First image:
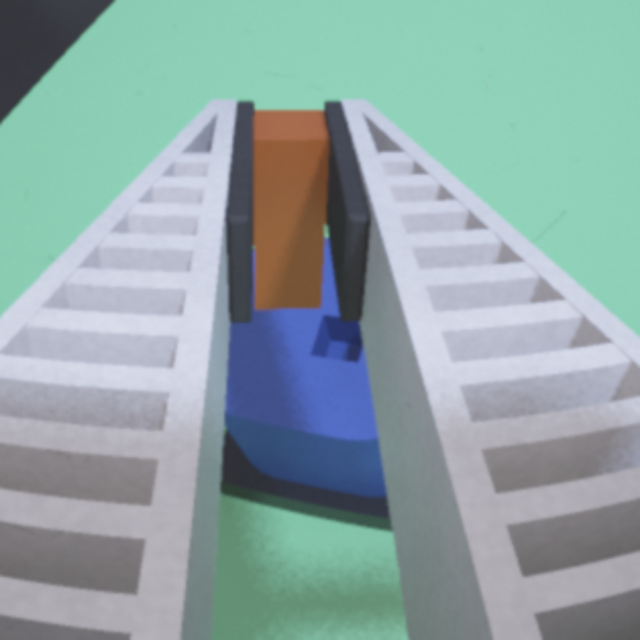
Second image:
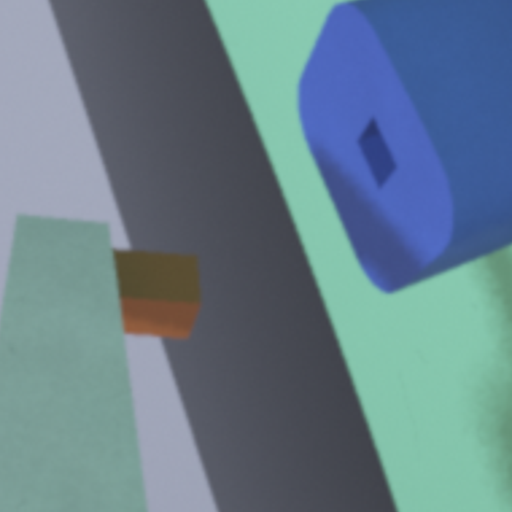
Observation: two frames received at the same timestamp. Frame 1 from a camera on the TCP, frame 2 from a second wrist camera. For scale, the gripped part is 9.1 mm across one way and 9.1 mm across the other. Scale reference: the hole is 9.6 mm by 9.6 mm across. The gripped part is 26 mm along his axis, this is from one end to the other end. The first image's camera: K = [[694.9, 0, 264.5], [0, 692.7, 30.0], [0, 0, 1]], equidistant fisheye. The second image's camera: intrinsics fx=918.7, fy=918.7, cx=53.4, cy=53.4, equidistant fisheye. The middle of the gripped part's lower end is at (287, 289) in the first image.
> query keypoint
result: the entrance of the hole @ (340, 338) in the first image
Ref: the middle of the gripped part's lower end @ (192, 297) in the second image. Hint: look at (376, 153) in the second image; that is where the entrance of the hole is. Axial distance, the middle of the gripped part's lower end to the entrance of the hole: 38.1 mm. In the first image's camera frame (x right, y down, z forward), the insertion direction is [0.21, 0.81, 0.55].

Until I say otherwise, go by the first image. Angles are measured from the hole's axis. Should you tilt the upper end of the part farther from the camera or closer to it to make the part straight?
closer
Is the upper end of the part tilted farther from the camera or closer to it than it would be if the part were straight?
farther
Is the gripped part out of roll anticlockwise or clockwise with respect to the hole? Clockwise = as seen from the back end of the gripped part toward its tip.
anticlockwise
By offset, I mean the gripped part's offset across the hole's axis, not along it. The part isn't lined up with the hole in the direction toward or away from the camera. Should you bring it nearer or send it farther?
Farther
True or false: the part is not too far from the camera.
True
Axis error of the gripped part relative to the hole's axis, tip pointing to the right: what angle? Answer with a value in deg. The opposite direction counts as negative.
-15
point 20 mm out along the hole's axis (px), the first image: (325, 283)
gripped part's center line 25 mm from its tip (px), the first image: (290, 132)
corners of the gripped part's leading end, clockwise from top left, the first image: (255, 270), (317, 270), (321, 308), (254, 309)
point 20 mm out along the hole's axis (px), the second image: (269, 188)
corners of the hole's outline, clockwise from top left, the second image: (373, 116), (397, 167), (379, 190), (356, 141)
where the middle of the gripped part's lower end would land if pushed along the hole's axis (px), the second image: (409, 222)
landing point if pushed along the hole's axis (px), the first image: (324, 397)
